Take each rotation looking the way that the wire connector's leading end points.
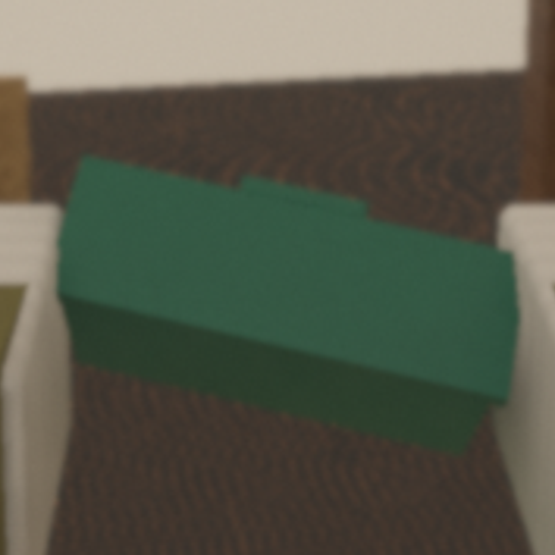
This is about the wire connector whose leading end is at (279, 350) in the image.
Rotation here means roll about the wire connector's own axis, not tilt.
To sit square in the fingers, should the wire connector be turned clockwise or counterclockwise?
Counterclockwise
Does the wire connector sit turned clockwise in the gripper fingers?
Yes
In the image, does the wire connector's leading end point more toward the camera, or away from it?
Away
